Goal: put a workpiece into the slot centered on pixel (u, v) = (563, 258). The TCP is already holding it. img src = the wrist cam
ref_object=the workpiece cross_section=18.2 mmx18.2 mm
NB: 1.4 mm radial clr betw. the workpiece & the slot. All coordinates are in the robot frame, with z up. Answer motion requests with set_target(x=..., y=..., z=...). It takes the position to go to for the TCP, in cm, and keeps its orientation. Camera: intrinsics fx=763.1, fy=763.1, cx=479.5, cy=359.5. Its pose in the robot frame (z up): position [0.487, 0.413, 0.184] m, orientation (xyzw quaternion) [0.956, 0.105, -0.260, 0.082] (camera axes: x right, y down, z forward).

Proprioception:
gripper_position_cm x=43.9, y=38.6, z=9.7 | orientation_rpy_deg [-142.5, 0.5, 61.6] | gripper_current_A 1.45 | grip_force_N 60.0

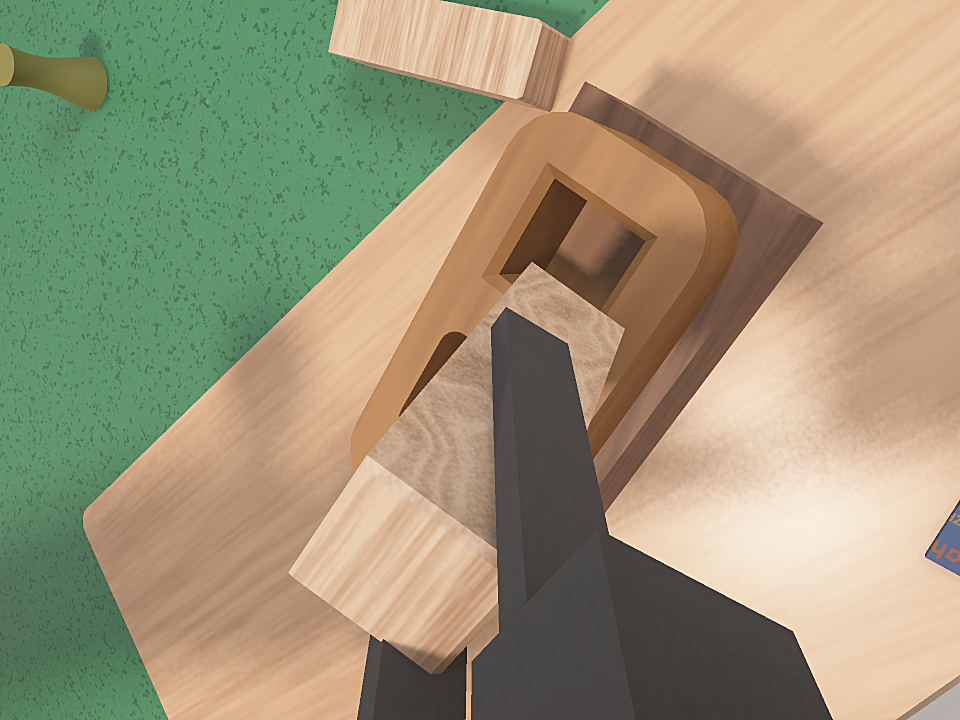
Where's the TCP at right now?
x=43.9, y=38.6, z=9.7
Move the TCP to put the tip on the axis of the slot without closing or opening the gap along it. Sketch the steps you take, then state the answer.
Now at x=43.9, y=38.6, z=9.7
Move by x=-0.5, y=1.2, z=0.0
x: 43.9 - 0.5 = 43.4
y: 38.6 + 1.2 = 39.8
z: 9.7 + 0.0 = 9.7
=> set_target(x=43.4, y=39.8, z=9.7)
